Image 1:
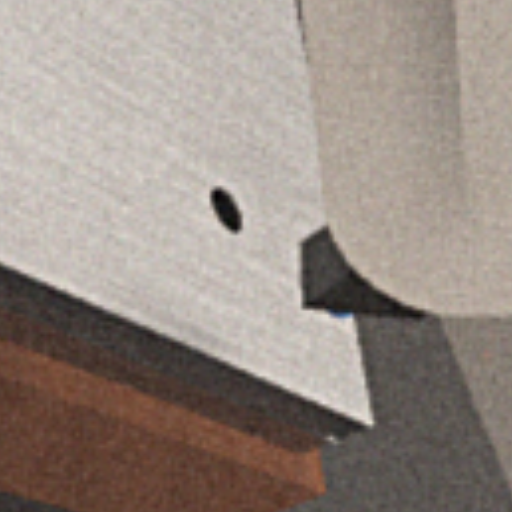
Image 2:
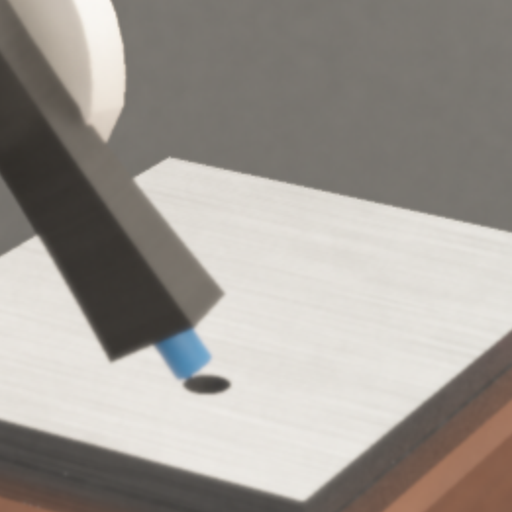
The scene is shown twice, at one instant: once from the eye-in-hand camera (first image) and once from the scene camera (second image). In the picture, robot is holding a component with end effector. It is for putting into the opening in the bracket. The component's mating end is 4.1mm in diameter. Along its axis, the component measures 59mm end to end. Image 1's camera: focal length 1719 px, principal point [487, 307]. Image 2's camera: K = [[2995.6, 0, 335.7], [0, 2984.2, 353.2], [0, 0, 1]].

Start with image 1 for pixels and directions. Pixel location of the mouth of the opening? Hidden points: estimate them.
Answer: [226, 210]
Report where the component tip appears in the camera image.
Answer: [338, 298]
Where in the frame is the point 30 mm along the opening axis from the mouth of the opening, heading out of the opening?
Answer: [503, 75]
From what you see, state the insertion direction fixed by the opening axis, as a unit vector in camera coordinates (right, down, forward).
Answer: [-0.85, 0.37, 0.37]
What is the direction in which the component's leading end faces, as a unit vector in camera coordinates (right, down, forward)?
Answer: [-0.48, 0.32, 0.82]
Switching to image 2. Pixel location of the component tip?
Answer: [194, 368]
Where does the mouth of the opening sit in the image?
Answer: [206, 384]
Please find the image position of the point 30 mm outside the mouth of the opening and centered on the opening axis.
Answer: [208, 99]
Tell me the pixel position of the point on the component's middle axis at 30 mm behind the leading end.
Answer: [15, 105]
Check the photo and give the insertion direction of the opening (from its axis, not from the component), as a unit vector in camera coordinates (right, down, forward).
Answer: [-0.02, 0.91, 0.42]
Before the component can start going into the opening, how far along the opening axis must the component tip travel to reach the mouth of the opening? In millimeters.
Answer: 7 mm
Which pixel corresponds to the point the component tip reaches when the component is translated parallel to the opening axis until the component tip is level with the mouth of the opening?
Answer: [194, 437]
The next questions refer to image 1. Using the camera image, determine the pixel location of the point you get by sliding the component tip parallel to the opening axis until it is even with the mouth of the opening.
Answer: [274, 327]
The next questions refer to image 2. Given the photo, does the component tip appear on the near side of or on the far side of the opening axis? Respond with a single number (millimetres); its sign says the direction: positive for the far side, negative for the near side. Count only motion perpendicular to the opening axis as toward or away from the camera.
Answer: -12
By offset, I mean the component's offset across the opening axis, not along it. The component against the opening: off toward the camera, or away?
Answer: toward the camera
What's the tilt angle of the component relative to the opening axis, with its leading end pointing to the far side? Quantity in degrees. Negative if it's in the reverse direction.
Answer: -9
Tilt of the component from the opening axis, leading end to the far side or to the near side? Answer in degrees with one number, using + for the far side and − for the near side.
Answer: -9
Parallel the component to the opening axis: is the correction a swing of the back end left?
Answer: no
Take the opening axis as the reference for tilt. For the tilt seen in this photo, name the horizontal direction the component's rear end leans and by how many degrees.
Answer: Left, 33°
